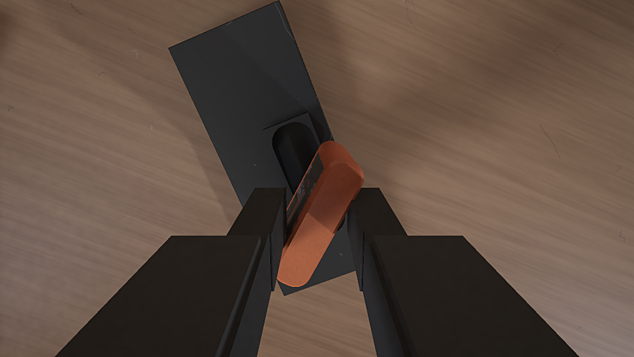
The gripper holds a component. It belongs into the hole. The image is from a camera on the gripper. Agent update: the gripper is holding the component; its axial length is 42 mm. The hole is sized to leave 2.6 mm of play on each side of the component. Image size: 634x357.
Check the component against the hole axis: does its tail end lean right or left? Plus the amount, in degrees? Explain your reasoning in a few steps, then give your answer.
Leading end at [312, 191]
30 mm back along its center line: [316, 214]
If it were straight, that would be at [311, 215]
The difference has a component of 4.6 px right
At about 2.82 px/mm, that's 4.6 / 2.82 = 1.6 mm
Its tail end leans asin(1.6 / 30) = 3° that way, so its leading end points left
Final answer: 3° right

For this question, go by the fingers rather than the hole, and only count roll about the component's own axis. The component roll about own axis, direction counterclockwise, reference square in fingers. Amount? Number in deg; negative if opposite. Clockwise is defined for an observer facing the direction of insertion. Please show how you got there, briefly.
Across its leading end, its midline runs from [301, 185] to [323, 196]
Square in the fingers, that would run from [299, 191] to [324, 191]
So it's rolled about 28° clockwise
Final answer: -28

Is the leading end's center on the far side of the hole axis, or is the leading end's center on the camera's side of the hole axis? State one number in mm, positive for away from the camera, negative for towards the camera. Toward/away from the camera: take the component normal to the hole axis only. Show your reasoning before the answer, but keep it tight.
Leading end at [312, 191], hole at [309, 181]
Gap along the axis ≈ 1.4 mm
Pushed straight in, it lands at [312, 190]
Its miss has a component of 9.3 px away from the camera
Scale that way ≈ 2.23 px/mm
Offset = 9.3 / 2.23 = 4.2 mm
Final answer: 4.2

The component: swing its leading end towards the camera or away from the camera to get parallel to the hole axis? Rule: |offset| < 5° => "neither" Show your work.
If it were straight, the component would be seen about 17° from end-on
It's seen about 16° from end-on
Its tail end leans 17 - 16 = 1° towards the camera, so its leading end points away from the camera
Final answer: neither

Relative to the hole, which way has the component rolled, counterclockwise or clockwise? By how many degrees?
49° clockwise

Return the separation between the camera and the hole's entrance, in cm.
16.5 cm

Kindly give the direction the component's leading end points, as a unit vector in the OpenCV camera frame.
[-0.06, -0.24, 0.97]
